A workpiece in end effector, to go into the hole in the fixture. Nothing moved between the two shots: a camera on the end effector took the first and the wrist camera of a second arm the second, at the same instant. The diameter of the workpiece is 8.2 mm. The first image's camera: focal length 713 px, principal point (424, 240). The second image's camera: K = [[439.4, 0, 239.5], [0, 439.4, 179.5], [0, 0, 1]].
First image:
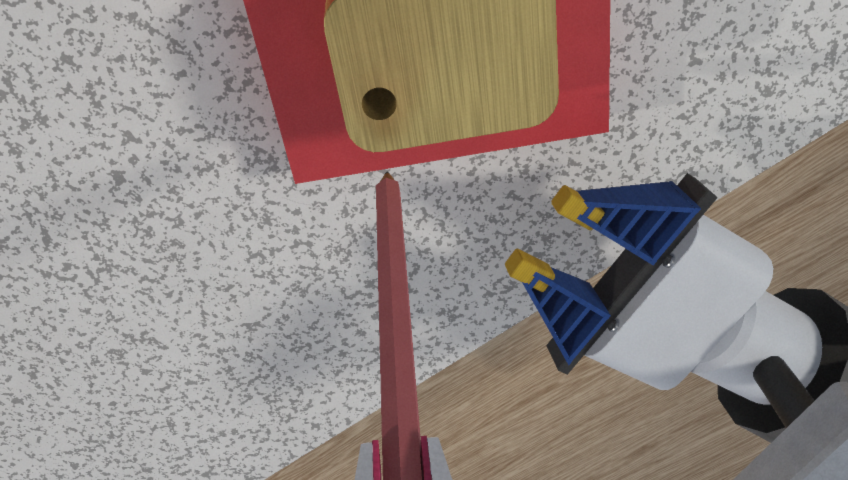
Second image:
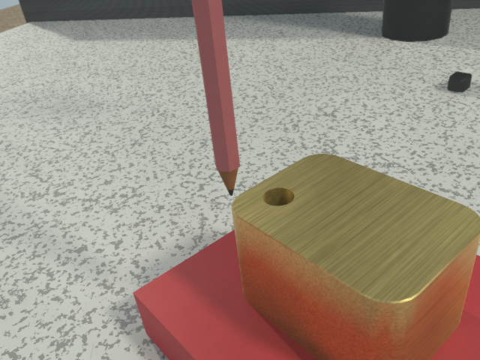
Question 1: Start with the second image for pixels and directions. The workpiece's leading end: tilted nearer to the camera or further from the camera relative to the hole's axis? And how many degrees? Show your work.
If it were straight, the workpiece would be seen about 56° from end-on
It's seen about 57° from end-on
Its tail end leans 57 - 56 = 1° further from the camera, so its leading end points nearer to the camera
Final answer: 1 degree nearer
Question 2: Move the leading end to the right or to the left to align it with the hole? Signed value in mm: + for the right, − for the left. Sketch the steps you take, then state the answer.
Leading end at (231, 195), hole at (278, 196)
Gap along the axis ≈ 10.3 mm
Pushed straight in, it lands at (234, 220)
Its miss has a component of 45.7 px to the left
Scale that way ≈ 2.91 px/mm
Offset = 45.7 / 2.91 = 15.7 mm
Final answer: 15.7
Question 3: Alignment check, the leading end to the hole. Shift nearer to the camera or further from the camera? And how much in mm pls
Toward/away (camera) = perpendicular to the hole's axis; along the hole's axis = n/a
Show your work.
The second image: leading end at (231, 195), hole at (278, 196)
The first image: leading end at (387, 172), hole at (379, 104)
Let g be the gap along the axis, d the offset away from the second image's camera, and s the offset to the right in the second image
s ≈ -15.7 mm
In the second image it looks 1.4 mm out along the axis: 0.82 g + 0.57 d + 0.03 s = 1.4
In the first image it looks 0.8 mm across the axis (right is positive): -0.83 d + 0.55 s = 0.8
Solving: g = 10.2 mm, d = -11.4 mm
Final answer: 11.4 mm further
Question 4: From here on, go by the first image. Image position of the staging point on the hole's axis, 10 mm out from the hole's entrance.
(380, 117)
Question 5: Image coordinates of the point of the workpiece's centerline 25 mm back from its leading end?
(389, 212)
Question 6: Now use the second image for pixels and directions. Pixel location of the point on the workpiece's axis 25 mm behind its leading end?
(222, 123)
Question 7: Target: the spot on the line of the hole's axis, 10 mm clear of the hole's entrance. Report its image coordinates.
(276, 172)
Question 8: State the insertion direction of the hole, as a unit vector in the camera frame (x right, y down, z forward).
[0.10, 0.84, 0.53]
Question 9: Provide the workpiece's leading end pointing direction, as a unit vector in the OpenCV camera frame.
[0.10, 0.85, 0.51]
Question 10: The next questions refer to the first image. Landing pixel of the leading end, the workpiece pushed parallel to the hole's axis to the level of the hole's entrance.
(385, 157)
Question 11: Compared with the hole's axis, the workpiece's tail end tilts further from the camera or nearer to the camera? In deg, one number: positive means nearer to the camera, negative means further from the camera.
1
